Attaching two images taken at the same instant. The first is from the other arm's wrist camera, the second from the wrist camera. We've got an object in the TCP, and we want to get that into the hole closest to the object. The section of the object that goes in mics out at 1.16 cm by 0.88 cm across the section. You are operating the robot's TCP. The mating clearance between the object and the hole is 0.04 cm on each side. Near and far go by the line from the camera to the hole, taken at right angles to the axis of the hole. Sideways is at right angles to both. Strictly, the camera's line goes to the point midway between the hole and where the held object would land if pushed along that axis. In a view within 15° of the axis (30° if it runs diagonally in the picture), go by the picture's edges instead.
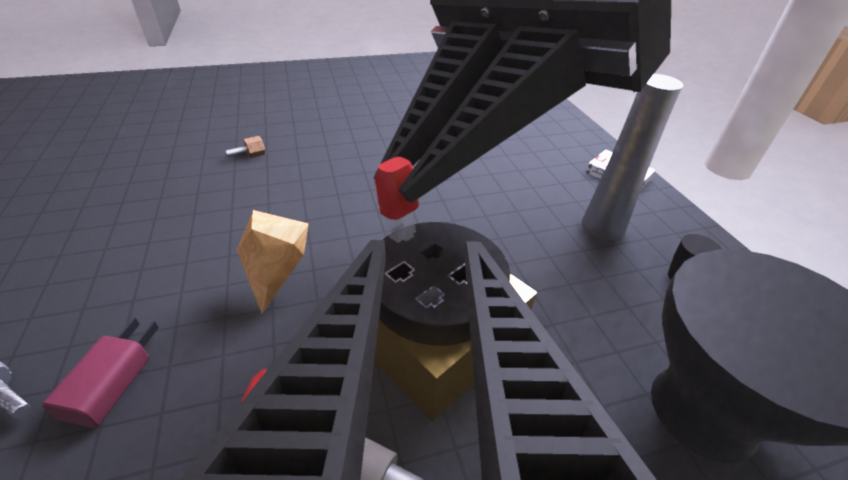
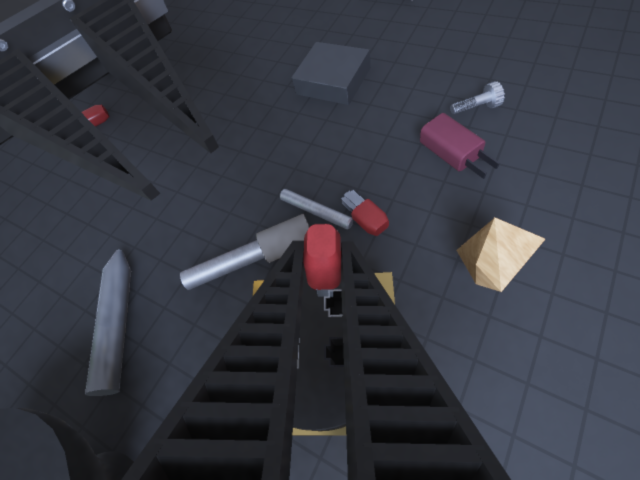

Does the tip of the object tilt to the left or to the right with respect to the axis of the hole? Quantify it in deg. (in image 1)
6° right

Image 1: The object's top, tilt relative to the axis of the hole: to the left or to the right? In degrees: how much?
6° left

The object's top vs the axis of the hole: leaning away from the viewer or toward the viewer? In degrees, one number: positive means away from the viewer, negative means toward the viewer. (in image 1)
+4

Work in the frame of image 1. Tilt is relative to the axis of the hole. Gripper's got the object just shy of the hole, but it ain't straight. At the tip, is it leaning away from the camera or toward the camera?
Toward

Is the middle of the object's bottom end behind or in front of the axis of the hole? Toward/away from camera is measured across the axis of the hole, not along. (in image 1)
In front

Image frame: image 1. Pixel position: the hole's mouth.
(399, 271)

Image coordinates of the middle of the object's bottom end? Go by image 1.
(402, 234)

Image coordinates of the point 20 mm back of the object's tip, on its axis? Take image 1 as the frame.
(398, 200)

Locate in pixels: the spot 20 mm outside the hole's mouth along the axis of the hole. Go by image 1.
(399, 243)

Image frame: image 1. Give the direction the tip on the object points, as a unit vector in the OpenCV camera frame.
[0.07, 0.79, 0.61]

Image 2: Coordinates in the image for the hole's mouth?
(337, 302)

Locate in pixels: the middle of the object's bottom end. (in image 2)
(325, 284)

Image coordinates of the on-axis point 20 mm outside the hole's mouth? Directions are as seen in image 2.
(331, 288)

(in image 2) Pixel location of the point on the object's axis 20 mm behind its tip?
(323, 263)

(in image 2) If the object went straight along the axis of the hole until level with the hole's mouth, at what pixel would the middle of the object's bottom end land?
(334, 303)

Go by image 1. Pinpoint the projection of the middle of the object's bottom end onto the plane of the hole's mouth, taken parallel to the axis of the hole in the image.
(402, 272)
